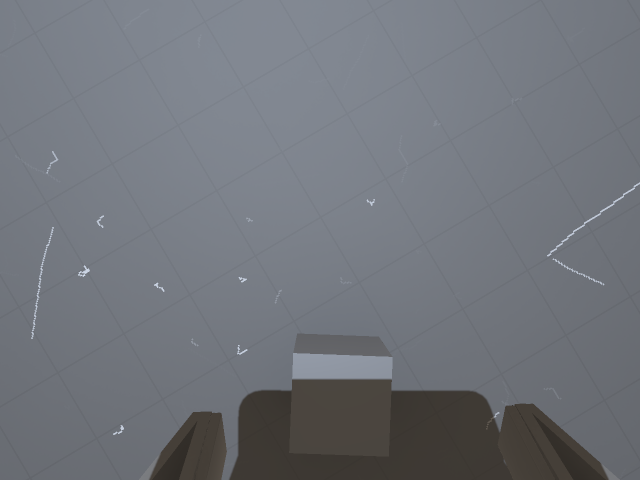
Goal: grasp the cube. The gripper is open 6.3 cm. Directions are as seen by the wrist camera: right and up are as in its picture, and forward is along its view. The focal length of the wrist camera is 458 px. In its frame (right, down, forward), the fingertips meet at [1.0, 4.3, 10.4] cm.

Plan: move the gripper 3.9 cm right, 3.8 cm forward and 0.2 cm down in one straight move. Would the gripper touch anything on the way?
Yes

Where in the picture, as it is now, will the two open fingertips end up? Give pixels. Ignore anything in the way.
[375, 388] and [577, 383]

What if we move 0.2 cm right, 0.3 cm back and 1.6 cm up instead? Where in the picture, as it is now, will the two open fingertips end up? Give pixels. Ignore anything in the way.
[229, 366] and [513, 359]

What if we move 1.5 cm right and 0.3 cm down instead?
[289, 442] and [565, 435]

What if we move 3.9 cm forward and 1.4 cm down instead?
[250, 423] and [451, 418]

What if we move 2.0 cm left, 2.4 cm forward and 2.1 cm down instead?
[169, 470] and [394, 464]
